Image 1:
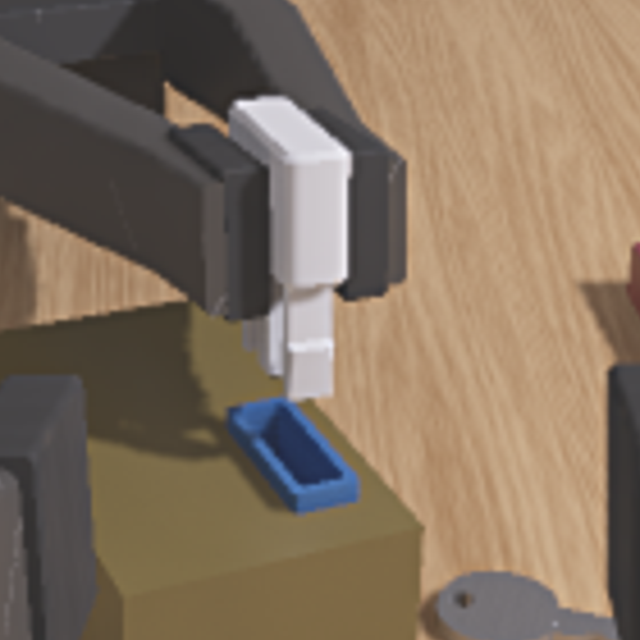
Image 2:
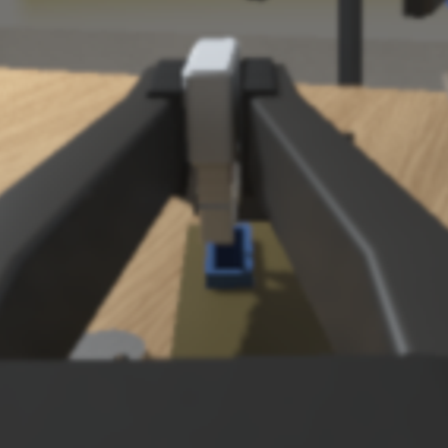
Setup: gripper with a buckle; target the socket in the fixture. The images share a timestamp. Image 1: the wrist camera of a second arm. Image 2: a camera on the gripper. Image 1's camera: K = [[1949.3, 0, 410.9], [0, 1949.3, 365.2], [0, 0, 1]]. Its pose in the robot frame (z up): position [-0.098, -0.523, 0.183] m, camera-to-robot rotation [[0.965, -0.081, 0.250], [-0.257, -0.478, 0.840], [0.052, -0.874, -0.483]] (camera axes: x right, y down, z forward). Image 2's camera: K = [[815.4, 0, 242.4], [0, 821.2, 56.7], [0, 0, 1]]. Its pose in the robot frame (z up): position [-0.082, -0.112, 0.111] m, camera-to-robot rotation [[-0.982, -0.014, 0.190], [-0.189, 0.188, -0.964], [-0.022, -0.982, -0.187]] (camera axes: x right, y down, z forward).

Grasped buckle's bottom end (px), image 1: (285, 369)
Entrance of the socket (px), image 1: (291, 443)
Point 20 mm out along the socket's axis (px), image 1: (294, 322)
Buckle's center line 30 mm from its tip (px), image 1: (287, 176)
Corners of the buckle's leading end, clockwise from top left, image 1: (242, 345), (284, 339), (331, 394), (287, 401)
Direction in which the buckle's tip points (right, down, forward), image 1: [-0.03, 0.91, 0.42]
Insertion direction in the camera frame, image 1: [-0.05, 0.87, 0.48]
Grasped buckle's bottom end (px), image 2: (220, 220)
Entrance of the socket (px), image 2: (229, 247)
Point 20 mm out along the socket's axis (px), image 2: (226, 163)
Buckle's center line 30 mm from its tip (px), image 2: (214, 89)
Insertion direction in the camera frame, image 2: [0.02, 0.98, 0.19]
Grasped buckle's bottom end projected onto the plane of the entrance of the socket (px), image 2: (221, 259)
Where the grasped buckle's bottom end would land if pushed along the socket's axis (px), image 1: (284, 421)
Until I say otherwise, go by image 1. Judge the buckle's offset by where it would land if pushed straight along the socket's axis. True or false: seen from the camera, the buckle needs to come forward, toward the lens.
True
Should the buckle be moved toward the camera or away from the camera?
toward the camera
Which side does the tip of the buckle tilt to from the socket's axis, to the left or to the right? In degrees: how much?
Right, 1 deg
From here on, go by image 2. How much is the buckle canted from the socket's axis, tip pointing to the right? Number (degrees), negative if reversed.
+1
